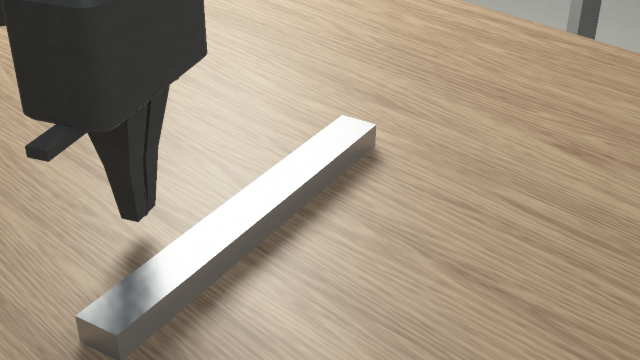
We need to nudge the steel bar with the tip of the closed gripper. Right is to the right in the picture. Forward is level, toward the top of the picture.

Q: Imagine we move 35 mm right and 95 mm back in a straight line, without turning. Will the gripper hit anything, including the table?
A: Yes.
